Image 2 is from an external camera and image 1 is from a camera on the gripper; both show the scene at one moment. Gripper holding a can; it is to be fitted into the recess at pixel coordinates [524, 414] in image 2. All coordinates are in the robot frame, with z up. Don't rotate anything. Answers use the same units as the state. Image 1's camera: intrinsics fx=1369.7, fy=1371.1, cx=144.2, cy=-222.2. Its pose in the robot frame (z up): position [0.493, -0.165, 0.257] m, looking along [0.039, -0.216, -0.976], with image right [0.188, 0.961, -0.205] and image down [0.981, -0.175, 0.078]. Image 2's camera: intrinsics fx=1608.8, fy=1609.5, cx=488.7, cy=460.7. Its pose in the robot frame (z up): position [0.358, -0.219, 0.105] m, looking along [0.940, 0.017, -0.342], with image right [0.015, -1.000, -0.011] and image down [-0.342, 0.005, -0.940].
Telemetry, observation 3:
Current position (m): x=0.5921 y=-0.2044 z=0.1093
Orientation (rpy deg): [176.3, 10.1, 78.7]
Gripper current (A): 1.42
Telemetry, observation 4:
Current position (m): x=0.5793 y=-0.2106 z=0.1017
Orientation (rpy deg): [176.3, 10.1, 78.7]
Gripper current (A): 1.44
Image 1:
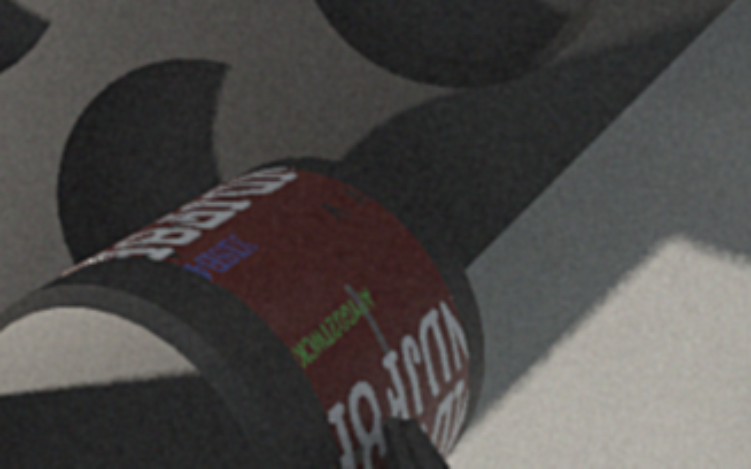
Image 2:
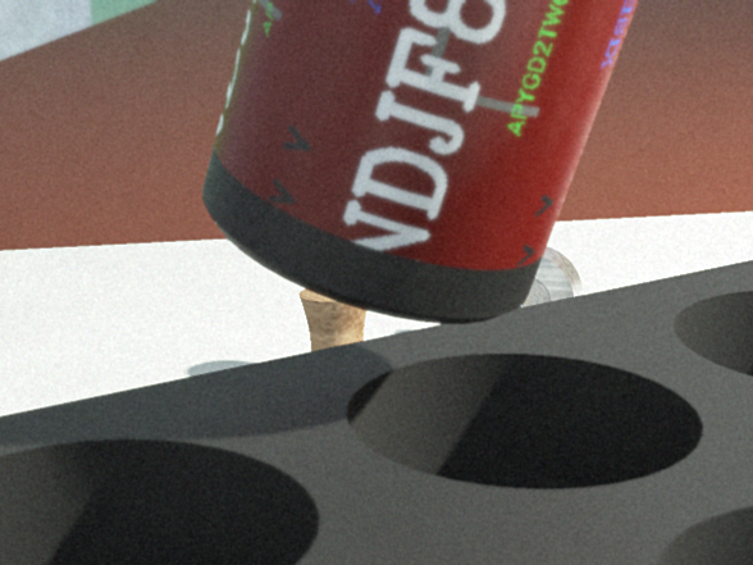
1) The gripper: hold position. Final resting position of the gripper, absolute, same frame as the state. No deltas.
x=0.5793 y=-0.2106 z=0.1017
